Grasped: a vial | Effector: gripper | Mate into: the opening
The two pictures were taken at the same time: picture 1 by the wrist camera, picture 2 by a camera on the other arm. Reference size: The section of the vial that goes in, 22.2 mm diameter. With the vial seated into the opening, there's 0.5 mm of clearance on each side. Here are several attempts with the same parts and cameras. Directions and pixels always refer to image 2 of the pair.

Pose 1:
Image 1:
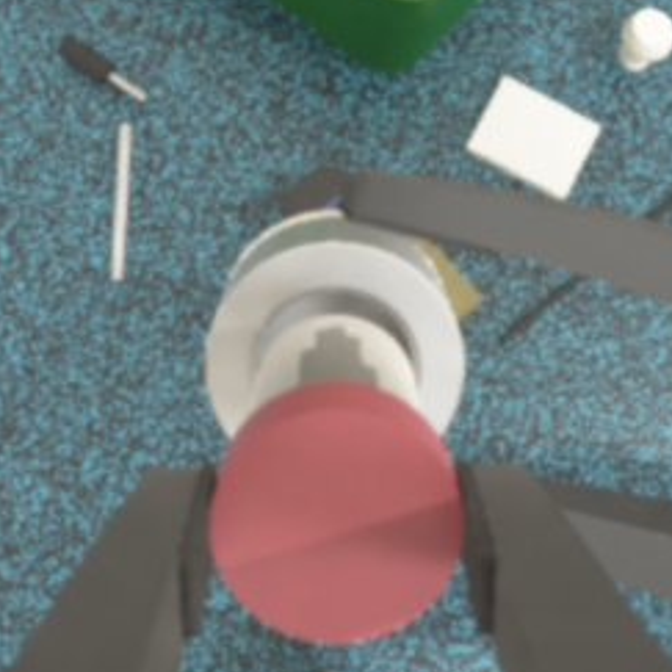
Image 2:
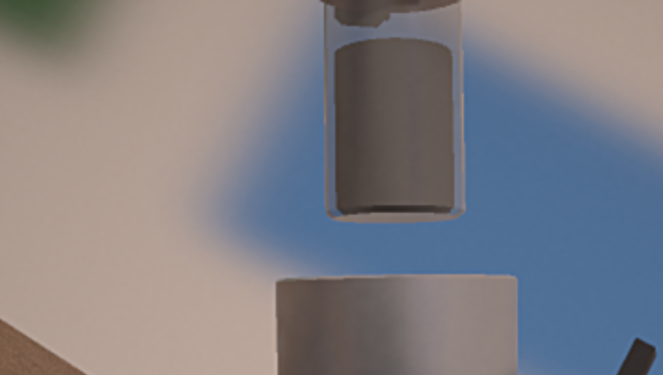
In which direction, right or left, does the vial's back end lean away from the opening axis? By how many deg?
0 degrees
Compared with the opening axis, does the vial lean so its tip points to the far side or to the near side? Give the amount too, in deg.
0 degrees
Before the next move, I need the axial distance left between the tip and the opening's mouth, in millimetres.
9

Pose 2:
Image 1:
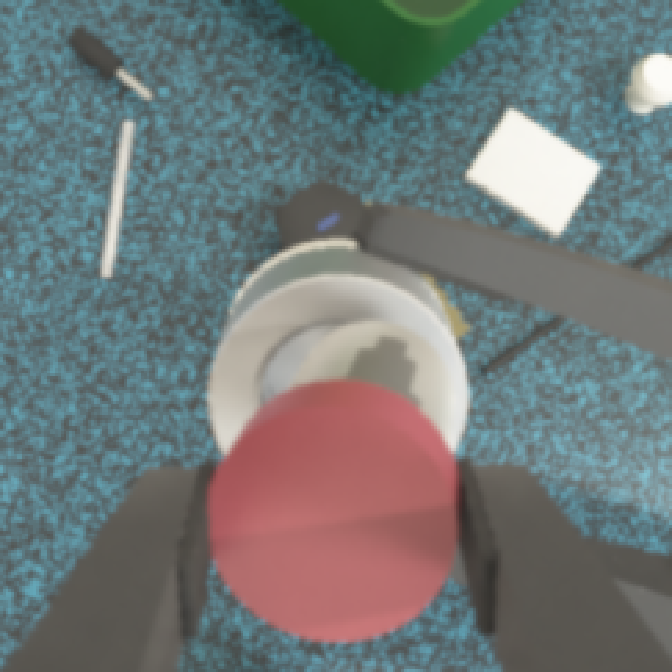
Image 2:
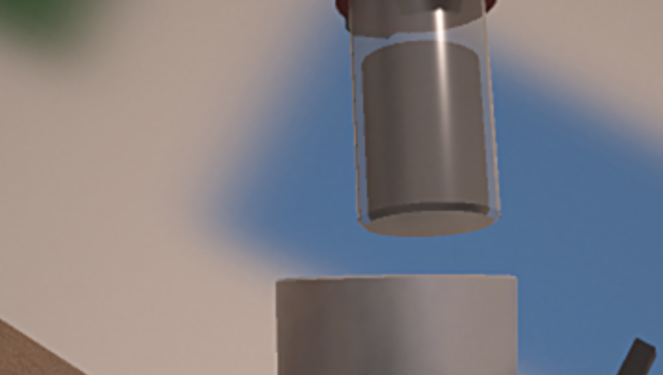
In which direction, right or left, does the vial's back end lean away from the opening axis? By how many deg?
2 degrees left
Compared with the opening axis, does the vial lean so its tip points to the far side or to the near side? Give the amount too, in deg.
7 degrees to the near side
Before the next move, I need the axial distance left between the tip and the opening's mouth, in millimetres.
8

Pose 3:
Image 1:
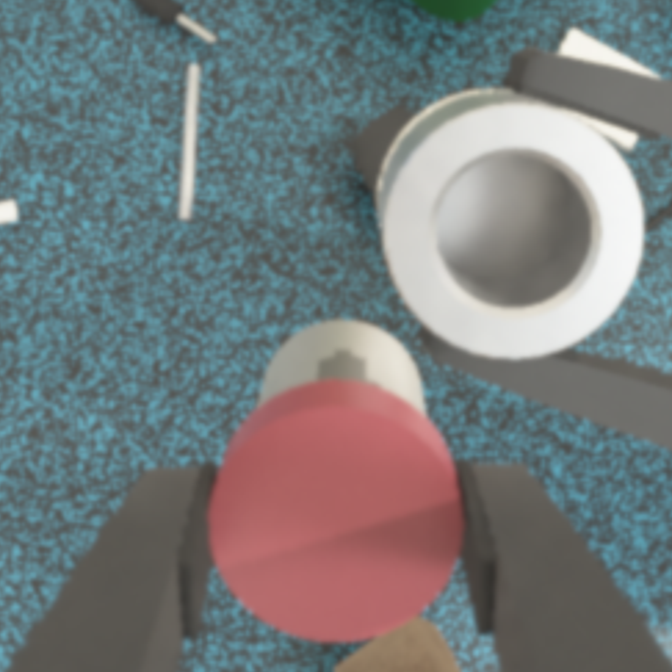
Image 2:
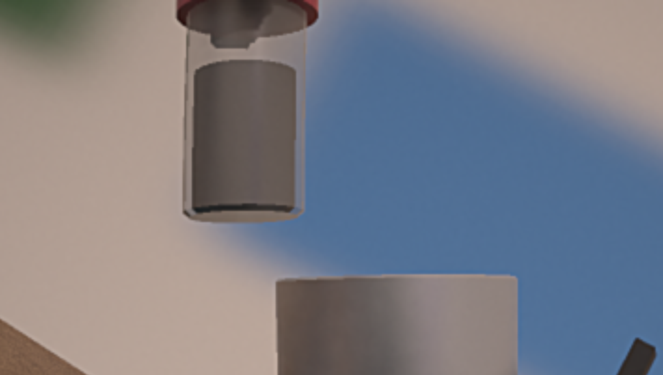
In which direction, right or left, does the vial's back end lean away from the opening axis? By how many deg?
1 degree right
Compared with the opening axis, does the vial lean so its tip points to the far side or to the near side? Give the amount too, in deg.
2 degrees to the near side
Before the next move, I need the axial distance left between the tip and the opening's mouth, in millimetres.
12

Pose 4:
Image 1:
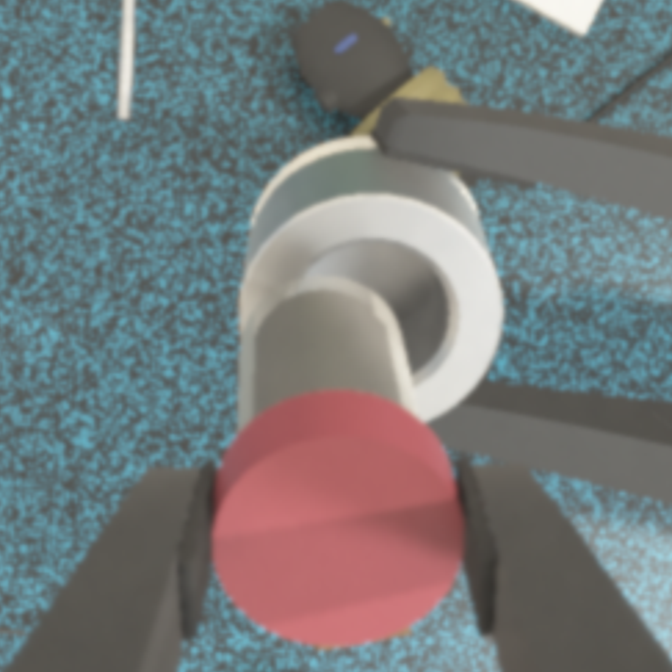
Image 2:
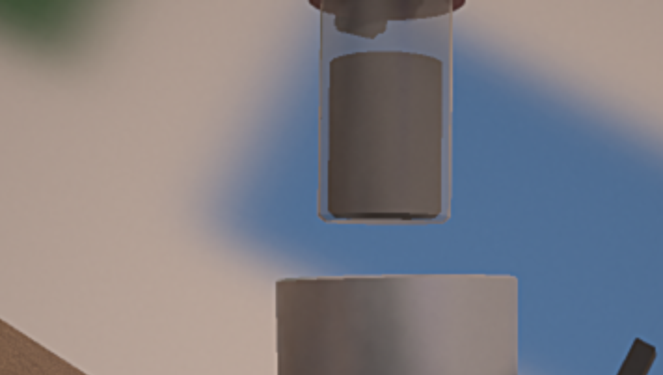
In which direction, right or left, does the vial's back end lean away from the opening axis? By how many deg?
1 degree right
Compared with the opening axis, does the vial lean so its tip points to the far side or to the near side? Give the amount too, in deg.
2 degrees to the far side
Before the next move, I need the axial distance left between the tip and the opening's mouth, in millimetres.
9

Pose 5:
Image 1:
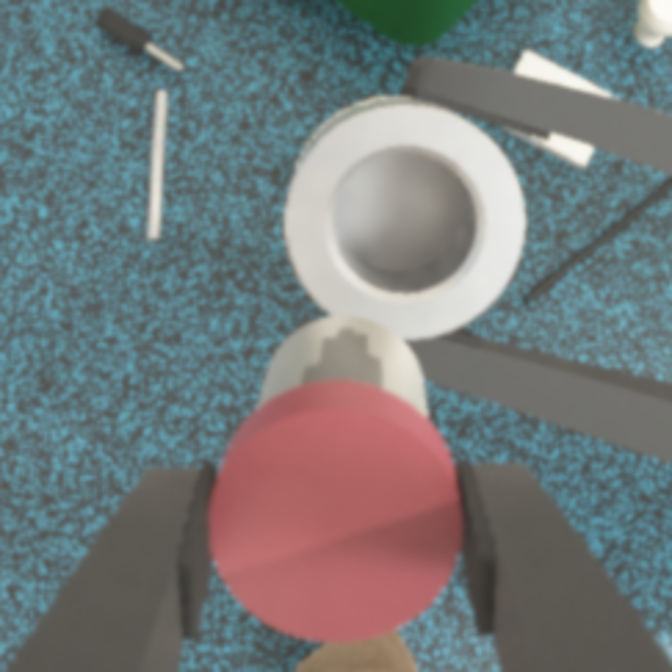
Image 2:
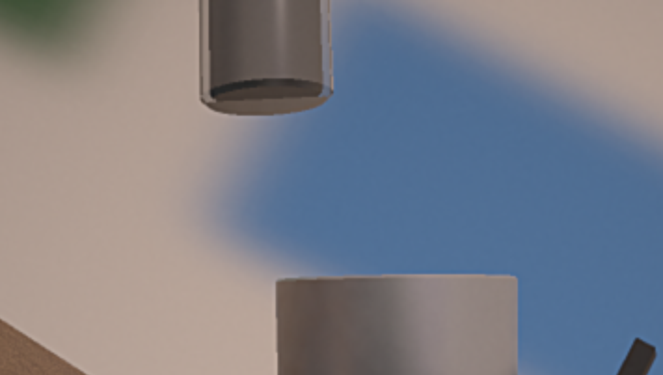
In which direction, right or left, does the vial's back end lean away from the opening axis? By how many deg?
2 degrees left
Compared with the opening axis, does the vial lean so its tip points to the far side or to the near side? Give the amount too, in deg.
1 degree to the near side
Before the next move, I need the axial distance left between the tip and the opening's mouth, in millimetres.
30
